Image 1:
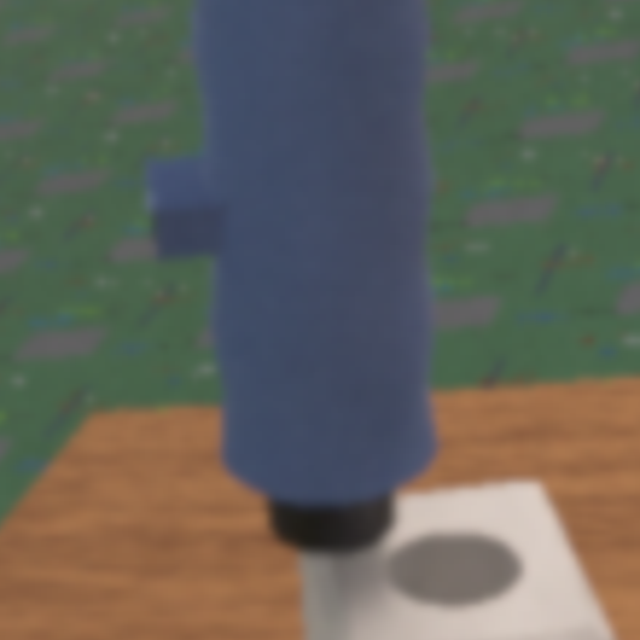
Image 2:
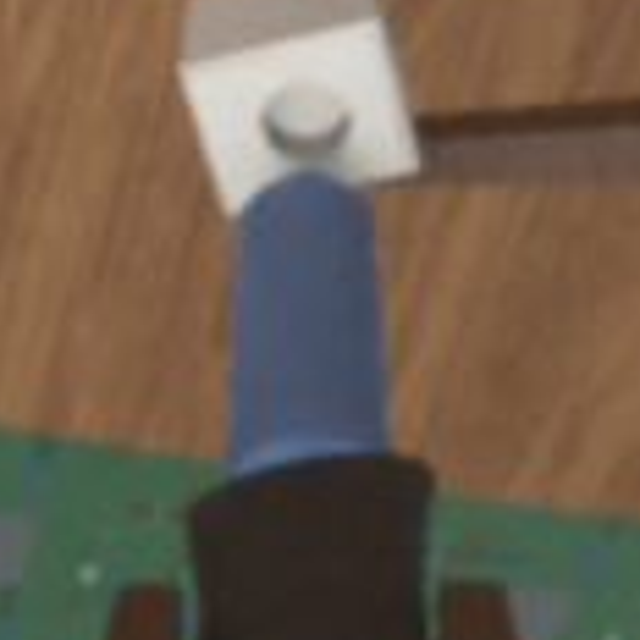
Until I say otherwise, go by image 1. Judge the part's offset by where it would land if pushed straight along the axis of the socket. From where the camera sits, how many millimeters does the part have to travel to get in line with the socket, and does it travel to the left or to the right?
8.3 mm, to the right
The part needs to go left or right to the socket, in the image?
Right
